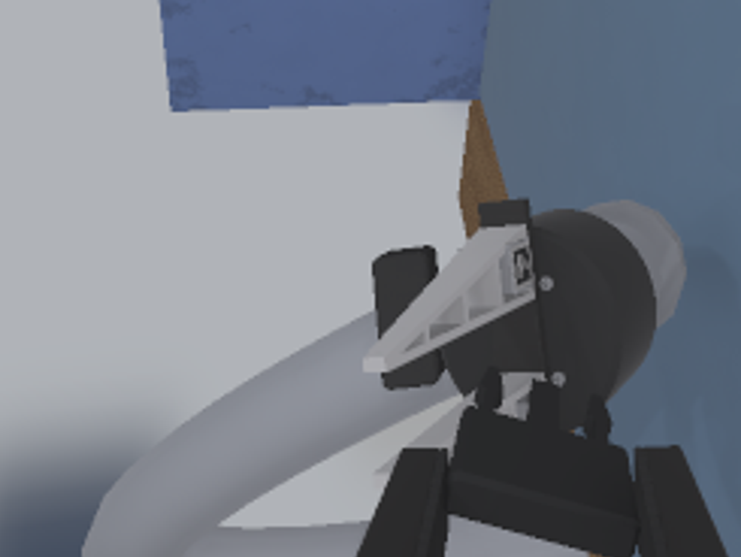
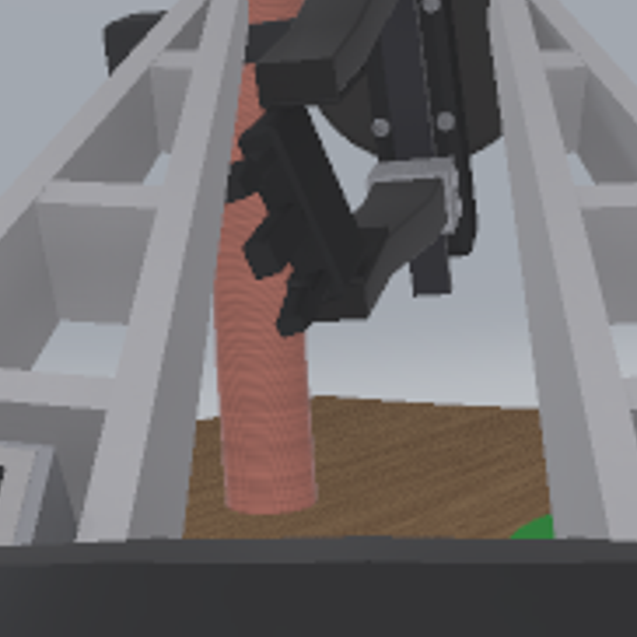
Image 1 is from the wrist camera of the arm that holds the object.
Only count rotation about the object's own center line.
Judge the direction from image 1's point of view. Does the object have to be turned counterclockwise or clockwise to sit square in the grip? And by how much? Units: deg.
15° counterclockwise
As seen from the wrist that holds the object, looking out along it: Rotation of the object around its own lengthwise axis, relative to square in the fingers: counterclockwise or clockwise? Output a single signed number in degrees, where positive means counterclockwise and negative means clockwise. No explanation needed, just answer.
-15
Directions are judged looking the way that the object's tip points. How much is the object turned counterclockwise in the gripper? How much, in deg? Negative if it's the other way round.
-15
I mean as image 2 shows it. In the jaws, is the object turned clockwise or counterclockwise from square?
counterclockwise
